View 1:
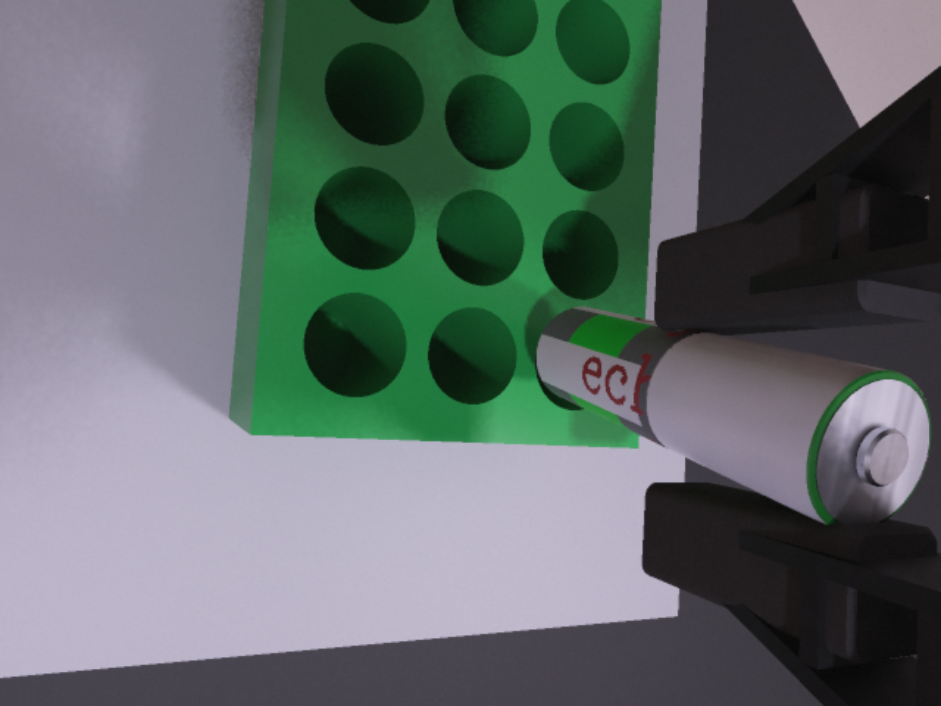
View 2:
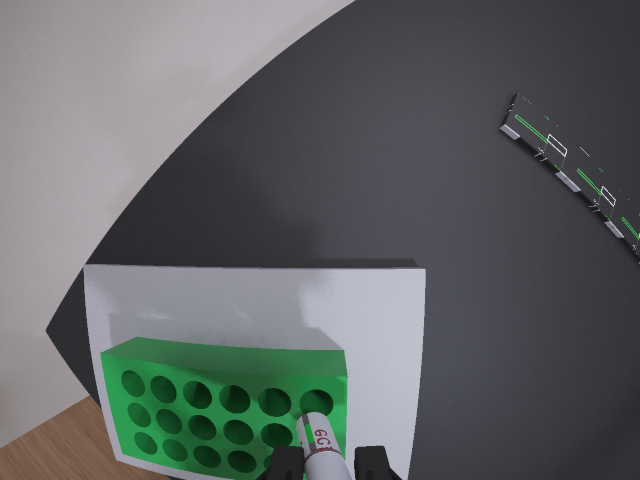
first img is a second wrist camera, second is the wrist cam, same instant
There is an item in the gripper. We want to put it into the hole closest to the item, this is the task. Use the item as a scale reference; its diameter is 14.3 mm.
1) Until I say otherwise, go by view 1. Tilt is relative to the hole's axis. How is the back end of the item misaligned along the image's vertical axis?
Tilted down
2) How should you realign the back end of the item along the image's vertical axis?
Tilt it up
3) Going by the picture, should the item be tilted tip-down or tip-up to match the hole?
tip-down
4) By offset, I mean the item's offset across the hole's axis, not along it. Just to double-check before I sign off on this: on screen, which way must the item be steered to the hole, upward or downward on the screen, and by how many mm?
Downward, 1.9 mm
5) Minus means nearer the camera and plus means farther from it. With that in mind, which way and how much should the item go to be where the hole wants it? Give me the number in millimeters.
+5.5 mm
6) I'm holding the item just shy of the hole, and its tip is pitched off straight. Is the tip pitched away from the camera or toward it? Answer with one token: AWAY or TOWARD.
AWAY
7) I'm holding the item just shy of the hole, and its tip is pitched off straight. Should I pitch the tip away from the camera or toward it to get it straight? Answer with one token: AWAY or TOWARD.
TOWARD
